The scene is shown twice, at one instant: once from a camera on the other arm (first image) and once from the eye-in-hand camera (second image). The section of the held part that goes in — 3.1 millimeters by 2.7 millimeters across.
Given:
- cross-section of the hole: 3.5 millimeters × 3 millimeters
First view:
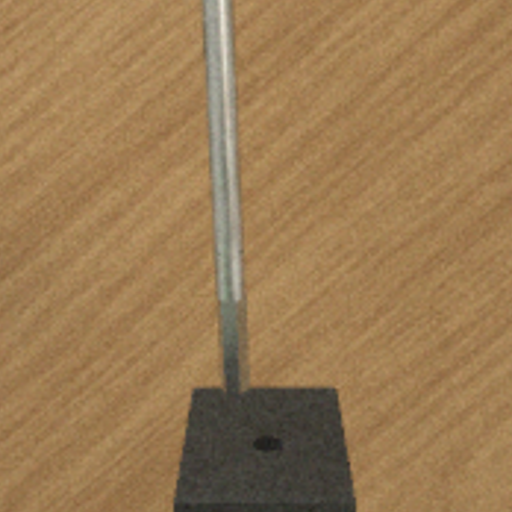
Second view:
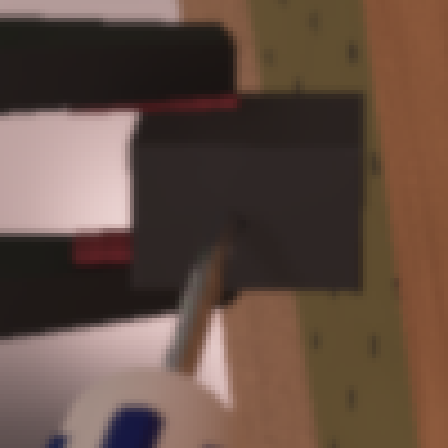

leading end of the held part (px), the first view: [235, 389]
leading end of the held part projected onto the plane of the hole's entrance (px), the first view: [235, 442]
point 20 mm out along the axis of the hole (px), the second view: [214, 316]
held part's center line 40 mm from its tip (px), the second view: [162, 421]
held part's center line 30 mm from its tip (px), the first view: [221, 96]
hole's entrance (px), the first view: [267, 444]
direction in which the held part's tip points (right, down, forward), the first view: [0.04, 0.98, 0.21]
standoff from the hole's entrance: 5.8 mm

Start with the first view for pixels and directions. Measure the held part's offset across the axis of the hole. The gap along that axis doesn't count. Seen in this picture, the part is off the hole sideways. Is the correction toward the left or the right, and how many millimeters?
Toward the right, 3.2 mm

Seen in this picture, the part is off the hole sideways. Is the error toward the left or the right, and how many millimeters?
Toward the left, 3.2 mm

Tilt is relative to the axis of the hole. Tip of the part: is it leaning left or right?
Right.

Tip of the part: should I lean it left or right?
Left.
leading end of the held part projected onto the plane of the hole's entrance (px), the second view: [231, 195]

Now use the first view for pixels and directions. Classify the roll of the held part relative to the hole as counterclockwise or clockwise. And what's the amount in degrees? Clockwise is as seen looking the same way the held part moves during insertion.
Can't tell exactly from this view: probably between 1° clockwise and 35° counterclockwise. I'd look again from closer, or from another side.
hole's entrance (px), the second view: [229, 223]
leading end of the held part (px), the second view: [227, 219]

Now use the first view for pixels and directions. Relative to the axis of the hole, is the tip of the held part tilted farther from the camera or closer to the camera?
farther
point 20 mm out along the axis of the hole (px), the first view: [267, 253]
